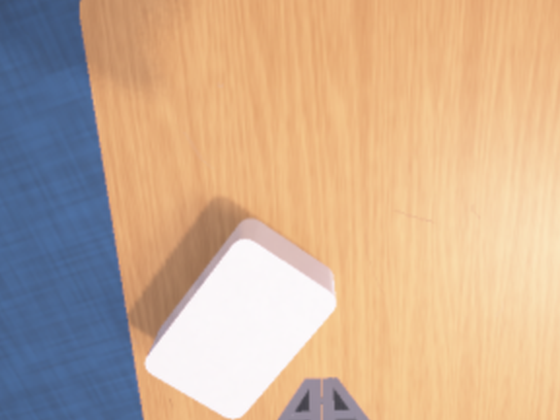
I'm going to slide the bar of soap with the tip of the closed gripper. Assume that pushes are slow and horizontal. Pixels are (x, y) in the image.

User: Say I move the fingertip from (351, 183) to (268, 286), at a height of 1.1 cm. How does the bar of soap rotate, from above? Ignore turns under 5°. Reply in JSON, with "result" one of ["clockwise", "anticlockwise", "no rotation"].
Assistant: {"result": "no rotation"}
